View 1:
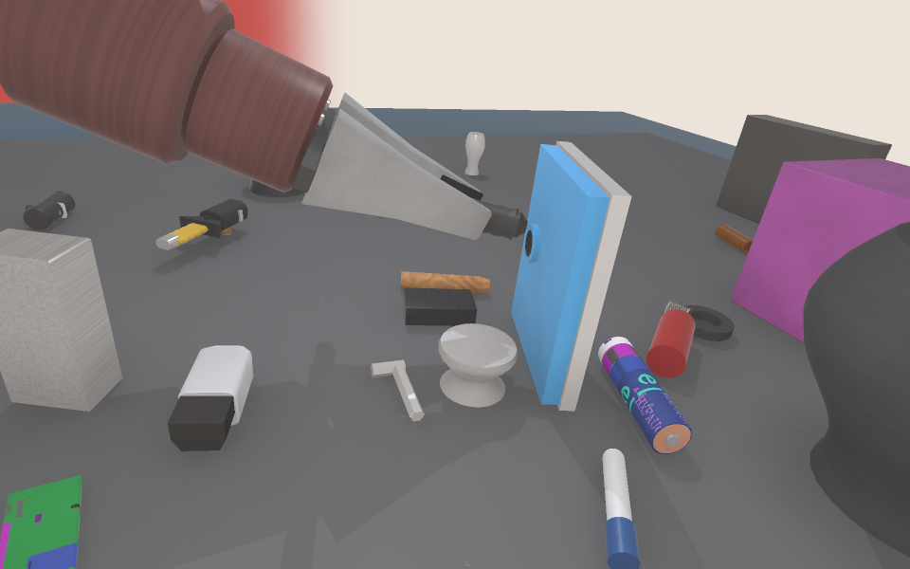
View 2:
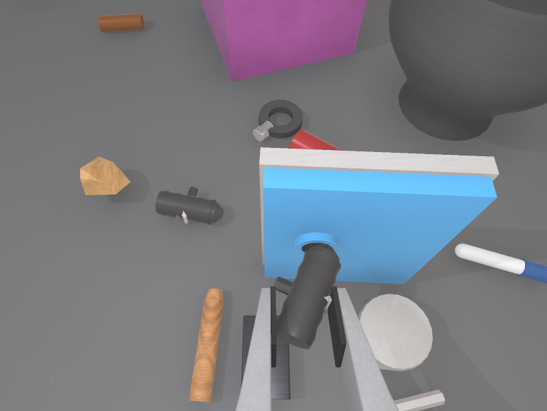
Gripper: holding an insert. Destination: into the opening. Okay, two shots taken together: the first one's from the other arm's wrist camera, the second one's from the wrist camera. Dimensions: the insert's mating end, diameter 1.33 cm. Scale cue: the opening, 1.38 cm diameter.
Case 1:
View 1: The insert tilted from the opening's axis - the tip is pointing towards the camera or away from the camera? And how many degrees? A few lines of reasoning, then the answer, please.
If it were straight, the insert would be seen about 76° from end-on
It's seen about 95° from end-on
Its back end leans 95 - 76 = 19° away from the camera, so its tip points towards the camera
So: towards, 19°

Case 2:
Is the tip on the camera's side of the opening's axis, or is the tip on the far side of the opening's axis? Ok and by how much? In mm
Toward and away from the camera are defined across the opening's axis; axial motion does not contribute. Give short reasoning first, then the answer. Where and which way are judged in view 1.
View 1: tip at (526, 227), opening at (528, 243)
View 2: tip at (327, 248), opening at (316, 248)
Let g be the gap along the axis, d the offset away from view 1's camera, and s the offset downward in view 1
s ≈ -8.2 mm
In view 1 it looks 1.8 mm out along the axis: 0.97 g + 0.25 d = 1.8
In view 2 it looks 4.5 mm across the axis (right is positive): -0.97 d + 0.26 s = 4.5
Solving: g = 3.6 mm, d = -6.8 mm
So: camera's side, 6.8 mm

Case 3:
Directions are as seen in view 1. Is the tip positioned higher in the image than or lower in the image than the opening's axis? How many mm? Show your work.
Tip at (526, 227), opening at (528, 243)
Gap along the axis ≈ 3.7 mm
Pushed straight in, it lands at (533, 227)
Its miss has a component of 16.2 px up in the image
Scale that way ≈ 1.99 px/mm
Offset = 16.2 / 1.99 = 8.1 mm
So: higher, 8.1 mm

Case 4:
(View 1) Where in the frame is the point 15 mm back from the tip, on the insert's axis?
(497, 220)

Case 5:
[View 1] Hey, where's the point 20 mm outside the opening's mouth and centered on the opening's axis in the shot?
(490, 241)

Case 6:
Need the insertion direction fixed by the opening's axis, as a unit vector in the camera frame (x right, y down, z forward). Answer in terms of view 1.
[0.99, 0.05, 0.12]

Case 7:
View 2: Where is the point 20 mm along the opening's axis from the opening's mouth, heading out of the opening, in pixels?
(317, 292)

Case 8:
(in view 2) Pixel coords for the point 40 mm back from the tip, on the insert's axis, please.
(292, 337)

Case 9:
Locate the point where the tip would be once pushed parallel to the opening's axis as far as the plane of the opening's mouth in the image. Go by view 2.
(327, 240)

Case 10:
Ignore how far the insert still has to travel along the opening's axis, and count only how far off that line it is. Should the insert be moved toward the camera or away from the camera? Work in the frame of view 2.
away from the camera

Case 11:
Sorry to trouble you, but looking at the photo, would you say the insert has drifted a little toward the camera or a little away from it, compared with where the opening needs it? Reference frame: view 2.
toward
